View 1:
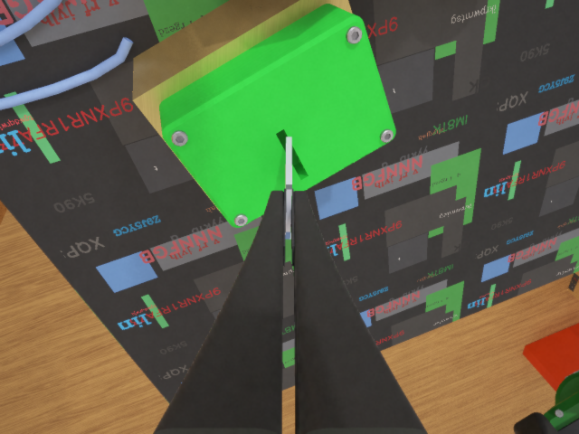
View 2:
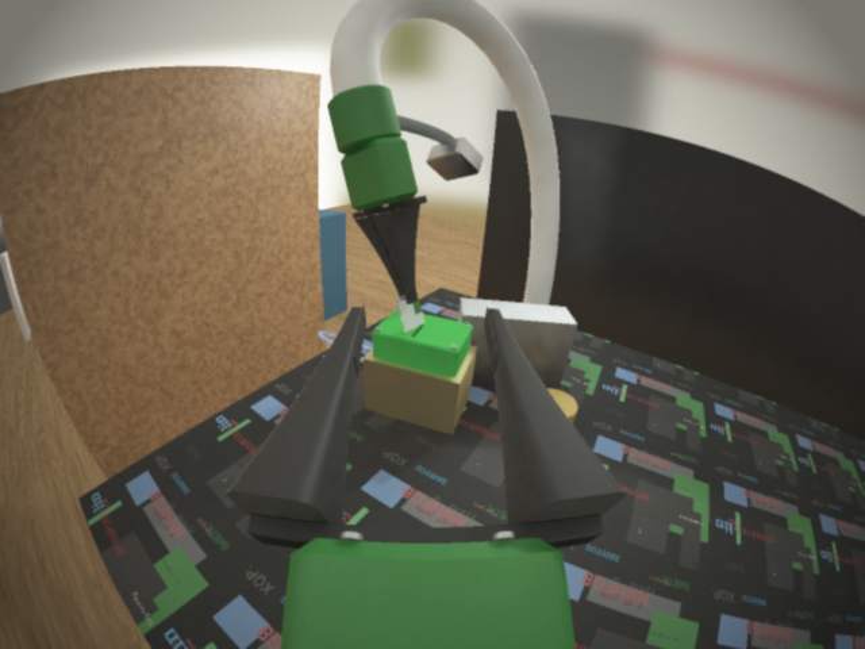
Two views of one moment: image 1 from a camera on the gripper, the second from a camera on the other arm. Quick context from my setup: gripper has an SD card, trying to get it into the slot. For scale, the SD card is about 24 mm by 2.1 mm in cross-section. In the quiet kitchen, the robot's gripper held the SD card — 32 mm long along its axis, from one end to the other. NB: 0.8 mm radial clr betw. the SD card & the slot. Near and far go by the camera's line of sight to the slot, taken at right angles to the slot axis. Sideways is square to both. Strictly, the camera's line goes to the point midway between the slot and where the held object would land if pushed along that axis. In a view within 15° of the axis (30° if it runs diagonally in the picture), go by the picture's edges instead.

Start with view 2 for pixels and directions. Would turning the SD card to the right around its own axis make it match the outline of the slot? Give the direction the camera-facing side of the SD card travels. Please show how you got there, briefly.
Across its leading end, its midline runs from (405, 332) to (423, 322)
Matched to the slot, that would run from (410, 332) to (419, 322)
So it's rolled about 25° to the left
=> Yes

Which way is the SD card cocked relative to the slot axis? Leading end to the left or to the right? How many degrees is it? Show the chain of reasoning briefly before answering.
Leading end at (414, 327)
20 mm back along its center line: (409, 307)
If it were straight, that would be at (415, 308)
The difference has a component of 6.2 px to the left
At about 1.1 px/mm, that's 6.2 / 1.1 = 5.6 mm
Its rear end leans asin(5.6 / 20) = 16° that way, so its leading end points to the right
=> Right, 16°

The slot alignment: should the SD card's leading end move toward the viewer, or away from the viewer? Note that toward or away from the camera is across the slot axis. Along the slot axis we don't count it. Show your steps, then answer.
View 2: leading end at (414, 327), slot at (417, 330)
View 1: leading end at (288, 162), slot at (292, 155)
Let g be the gap along the axis, d the offset away from view 2's camera, and s the offset to the right in view 2
s ≈ -2.7 mm
In view 2 it looks 2.9 mm out along the axis: 0.88 g + 0.48 d = 2.9
In view 1 it looks 1.1 mm out along the axis: 0.54 g - 0.81 d - 0.23 s = 1.1
Solving: g = 2.7 mm, d = 1.2 mm
=> Toward

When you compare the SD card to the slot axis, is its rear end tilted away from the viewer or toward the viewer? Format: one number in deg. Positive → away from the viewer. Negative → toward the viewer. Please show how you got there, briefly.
If it were straight, the SD card would be seen about 62° from end-on
It's seen about 70° from end-on
Its rear end leans 70 - 62 = 8° away from the viewer, so its leading end points toward the viewer
=> 8

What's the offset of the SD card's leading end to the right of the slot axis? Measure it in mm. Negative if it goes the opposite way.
-2.7

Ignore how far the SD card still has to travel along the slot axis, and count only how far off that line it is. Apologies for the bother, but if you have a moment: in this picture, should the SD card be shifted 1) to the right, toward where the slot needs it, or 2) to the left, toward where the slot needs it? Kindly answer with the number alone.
1
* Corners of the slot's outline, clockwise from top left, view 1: (275, 133), (283, 129), (308, 176), (301, 180)
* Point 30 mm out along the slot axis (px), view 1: (317, 194)
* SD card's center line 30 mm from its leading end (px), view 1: (288, 211)
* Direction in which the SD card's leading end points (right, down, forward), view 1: [-0.01, -0.69, 0.73]
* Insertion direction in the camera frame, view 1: [-0.29, -0.57, 0.76]
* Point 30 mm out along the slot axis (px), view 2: (419, 301)
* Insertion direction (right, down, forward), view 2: [-0.06, 0.87, 0.48]
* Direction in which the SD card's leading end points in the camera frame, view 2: [0.22, 0.90, 0.36]
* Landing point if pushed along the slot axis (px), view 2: (414, 330)
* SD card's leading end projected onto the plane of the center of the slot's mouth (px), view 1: (286, 159)
